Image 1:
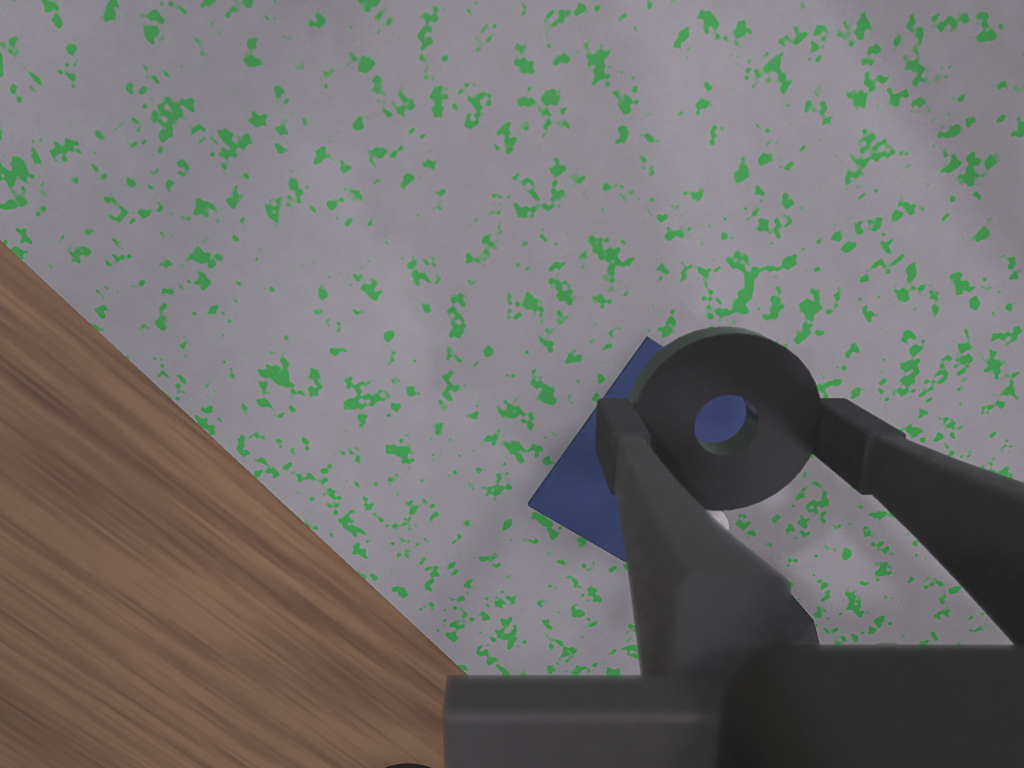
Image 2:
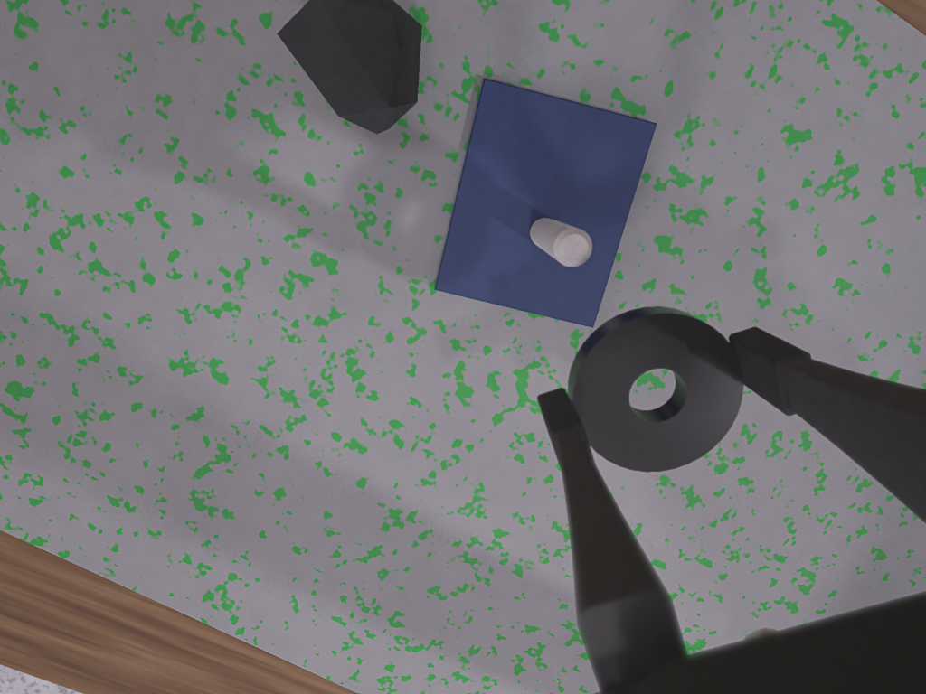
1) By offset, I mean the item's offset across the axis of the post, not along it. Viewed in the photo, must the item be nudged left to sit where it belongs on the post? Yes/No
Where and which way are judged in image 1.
No
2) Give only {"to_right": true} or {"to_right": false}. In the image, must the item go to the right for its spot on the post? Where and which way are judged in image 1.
{"to_right": true}
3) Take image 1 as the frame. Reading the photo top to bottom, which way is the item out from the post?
Toward the top
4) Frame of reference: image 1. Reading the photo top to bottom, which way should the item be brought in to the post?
Toward the bottom
